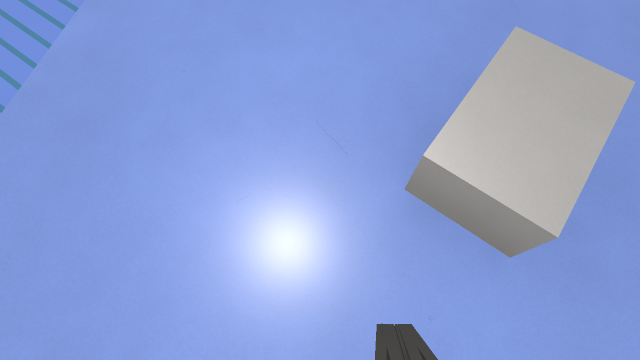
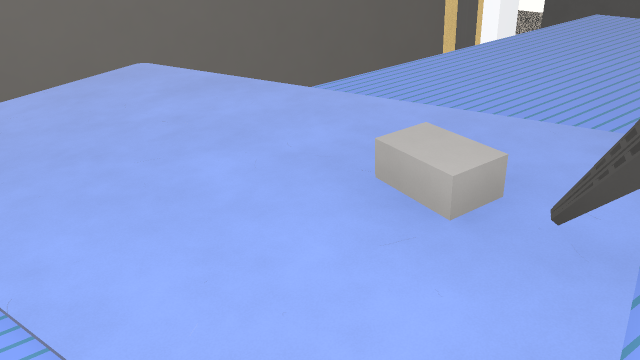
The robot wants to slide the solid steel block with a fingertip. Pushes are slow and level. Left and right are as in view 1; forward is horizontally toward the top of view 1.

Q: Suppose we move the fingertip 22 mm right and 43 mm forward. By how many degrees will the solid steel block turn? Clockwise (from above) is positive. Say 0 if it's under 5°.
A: 6

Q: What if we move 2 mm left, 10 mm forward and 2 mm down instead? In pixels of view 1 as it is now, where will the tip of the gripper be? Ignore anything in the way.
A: (381, 288)

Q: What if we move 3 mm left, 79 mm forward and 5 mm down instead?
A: (362, 85)

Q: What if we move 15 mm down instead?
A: (384, 331)
